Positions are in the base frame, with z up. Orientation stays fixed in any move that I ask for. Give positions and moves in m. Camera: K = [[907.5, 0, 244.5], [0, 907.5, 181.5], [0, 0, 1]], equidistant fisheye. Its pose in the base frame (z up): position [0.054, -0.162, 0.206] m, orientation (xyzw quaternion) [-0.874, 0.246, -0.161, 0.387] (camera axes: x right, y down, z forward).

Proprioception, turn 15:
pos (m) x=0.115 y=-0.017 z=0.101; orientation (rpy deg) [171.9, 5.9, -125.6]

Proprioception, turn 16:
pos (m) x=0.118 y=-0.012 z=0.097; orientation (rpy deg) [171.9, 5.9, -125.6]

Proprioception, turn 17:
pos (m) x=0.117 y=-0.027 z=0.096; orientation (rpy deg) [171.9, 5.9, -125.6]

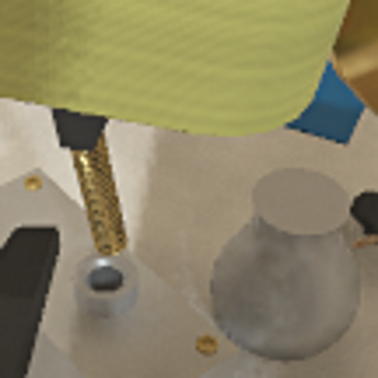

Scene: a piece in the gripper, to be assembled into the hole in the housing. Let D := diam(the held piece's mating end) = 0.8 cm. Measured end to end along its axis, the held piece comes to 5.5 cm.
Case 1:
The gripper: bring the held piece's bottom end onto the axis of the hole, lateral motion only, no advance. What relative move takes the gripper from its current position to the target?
x=-0.001 y=0.002 z=0.000

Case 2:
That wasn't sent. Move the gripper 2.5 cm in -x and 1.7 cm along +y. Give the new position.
x=0.092 y=-0.010 z=0.096

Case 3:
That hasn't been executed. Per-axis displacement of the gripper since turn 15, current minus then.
x=0.002 y=-0.010 z=-0.005

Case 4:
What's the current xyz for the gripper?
x=0.117 y=-0.027 z=0.096
